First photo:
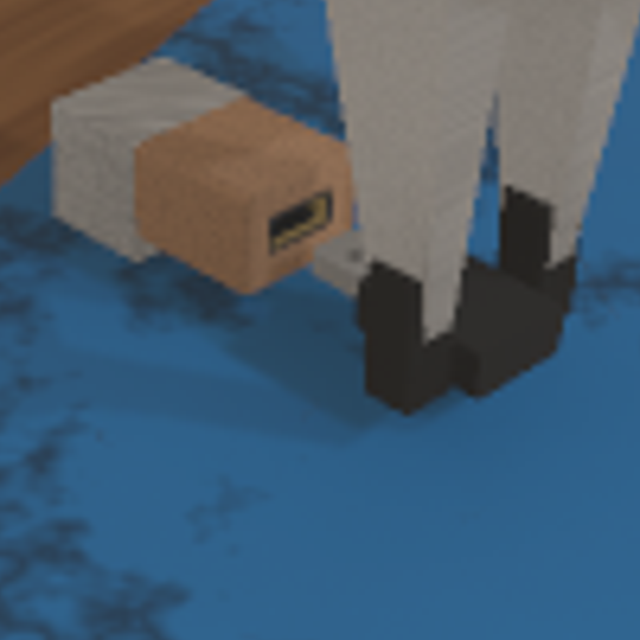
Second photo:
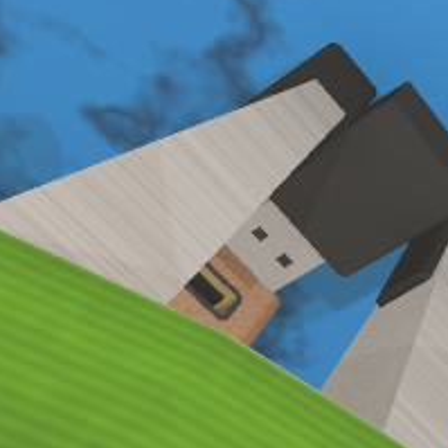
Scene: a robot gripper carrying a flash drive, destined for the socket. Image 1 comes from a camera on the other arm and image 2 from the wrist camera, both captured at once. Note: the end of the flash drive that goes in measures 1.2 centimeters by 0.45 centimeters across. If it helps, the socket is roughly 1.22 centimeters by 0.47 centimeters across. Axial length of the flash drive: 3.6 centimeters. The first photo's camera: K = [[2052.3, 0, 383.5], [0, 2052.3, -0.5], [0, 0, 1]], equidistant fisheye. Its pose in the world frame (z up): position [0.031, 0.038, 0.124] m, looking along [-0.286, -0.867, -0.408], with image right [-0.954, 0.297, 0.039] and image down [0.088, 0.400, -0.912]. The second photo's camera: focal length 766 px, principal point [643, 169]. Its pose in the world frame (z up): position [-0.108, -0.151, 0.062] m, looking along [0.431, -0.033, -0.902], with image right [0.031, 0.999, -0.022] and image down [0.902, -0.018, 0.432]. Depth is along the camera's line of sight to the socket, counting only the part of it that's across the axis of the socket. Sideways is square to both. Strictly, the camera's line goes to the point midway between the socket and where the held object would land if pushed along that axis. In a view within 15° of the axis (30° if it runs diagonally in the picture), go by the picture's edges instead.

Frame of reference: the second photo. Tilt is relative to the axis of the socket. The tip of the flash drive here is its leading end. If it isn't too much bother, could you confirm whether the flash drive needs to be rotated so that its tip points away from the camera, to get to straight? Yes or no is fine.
Yes
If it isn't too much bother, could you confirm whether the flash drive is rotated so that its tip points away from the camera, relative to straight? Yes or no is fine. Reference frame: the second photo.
No
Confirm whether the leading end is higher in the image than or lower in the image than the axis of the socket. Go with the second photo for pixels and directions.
lower
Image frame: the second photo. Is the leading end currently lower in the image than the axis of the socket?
yes
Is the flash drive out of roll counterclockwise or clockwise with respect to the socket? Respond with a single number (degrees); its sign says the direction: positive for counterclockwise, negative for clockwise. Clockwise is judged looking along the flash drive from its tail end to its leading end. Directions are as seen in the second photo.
0
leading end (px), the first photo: [339, 246]
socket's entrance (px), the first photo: [300, 221]
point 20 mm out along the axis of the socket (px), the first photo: [398, 269]
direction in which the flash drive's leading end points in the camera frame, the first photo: [-0.72, -0.35, 0.60]
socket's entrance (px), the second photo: [200, 278]
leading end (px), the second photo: [249, 257]
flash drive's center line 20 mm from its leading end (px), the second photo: [353, 194]
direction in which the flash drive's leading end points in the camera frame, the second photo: [-0.86, 0.48, 0.20]
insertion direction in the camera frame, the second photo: [-0.84, 0.48, 0.25]
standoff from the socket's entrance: 9.3 mm
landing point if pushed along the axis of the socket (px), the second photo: [207, 284]
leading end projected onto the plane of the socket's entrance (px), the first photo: [294, 224]
